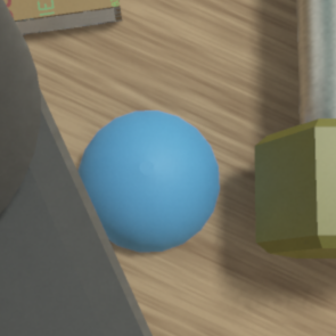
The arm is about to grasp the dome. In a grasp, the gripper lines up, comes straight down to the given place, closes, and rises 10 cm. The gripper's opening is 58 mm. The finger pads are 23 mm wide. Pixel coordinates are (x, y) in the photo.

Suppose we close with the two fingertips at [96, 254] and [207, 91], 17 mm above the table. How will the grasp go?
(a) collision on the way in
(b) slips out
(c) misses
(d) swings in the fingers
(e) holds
b
